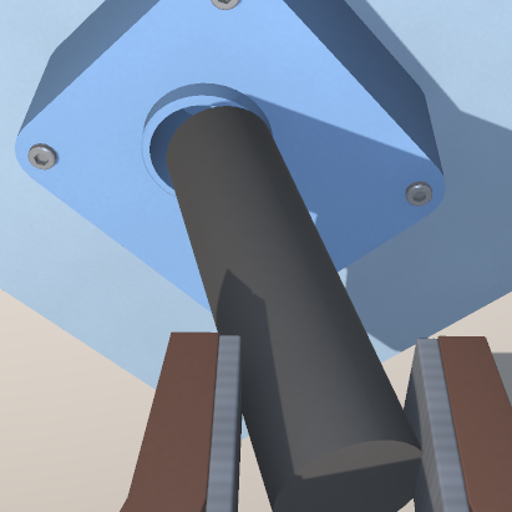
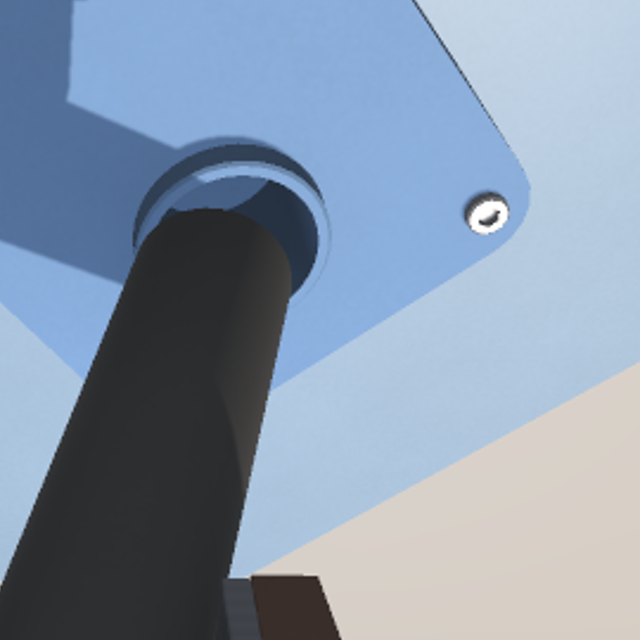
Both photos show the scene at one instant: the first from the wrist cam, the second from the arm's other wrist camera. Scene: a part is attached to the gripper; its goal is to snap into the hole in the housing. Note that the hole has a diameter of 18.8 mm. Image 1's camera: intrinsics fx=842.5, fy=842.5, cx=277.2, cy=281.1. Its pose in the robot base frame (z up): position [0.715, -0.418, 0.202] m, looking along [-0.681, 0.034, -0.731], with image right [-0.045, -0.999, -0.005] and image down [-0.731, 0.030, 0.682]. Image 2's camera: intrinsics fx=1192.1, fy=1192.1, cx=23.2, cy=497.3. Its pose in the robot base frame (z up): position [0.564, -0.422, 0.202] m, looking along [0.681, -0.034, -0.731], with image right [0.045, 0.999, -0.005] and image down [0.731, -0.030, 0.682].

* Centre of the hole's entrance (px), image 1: (206, 154)
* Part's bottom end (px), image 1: (220, 153)
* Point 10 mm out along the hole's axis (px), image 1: (202, 191)
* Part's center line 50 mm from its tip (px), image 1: (310, 386)
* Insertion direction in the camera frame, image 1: [0.00, -0.68, 0.73]
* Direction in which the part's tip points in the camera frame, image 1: [-0.27, -0.66, 0.70]
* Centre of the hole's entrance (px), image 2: (233, 252)
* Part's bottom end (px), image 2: (211, 279)
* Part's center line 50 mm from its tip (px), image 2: (111, 598)
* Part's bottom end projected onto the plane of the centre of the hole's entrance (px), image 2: (209, 267)
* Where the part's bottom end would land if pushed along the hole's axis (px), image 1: (221, 144)
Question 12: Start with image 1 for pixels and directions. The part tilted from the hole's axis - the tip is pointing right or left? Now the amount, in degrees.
Left, 16 deg
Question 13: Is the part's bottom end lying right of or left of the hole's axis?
Right
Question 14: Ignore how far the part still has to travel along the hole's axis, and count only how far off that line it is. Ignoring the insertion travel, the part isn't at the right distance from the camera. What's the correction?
Move it farther from the camera.
